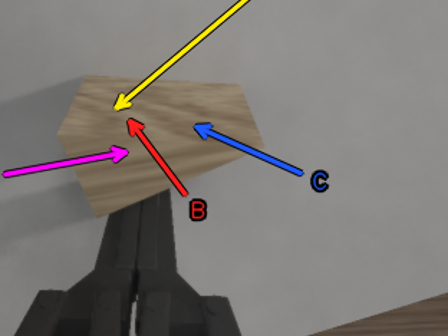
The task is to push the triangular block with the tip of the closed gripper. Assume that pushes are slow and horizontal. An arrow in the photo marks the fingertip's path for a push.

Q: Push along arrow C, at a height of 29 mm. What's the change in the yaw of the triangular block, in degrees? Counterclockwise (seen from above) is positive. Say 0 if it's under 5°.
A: 44

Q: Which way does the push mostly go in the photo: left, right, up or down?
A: left

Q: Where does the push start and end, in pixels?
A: From [300, 173] to [197, 126]
